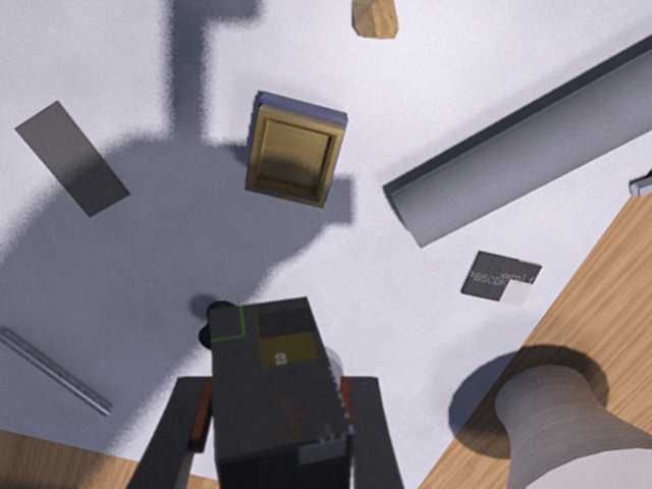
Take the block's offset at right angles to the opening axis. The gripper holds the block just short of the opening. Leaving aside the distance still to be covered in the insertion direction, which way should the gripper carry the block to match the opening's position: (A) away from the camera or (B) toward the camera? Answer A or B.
B

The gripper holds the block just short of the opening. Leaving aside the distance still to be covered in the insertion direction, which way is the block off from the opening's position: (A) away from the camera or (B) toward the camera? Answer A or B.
A

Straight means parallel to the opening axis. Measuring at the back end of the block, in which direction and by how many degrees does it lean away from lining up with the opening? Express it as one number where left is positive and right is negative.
-14°

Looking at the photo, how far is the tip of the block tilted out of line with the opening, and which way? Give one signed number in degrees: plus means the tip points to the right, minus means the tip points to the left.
-14°

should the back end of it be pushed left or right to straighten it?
left

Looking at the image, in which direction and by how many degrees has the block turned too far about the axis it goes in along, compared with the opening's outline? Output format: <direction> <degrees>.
counterclockwise 14

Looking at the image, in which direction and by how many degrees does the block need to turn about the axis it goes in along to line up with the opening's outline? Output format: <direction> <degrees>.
clockwise 14
